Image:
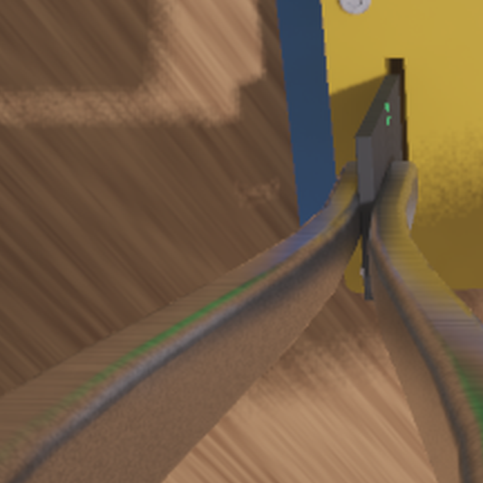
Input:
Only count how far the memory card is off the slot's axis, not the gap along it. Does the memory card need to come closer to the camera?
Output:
Yes.

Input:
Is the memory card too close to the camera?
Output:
No.

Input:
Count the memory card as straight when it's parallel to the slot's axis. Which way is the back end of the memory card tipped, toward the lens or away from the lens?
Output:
Toward the lens

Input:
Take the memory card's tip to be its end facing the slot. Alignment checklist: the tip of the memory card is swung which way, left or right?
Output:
right

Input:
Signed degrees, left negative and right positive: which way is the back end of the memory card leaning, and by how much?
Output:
-4°
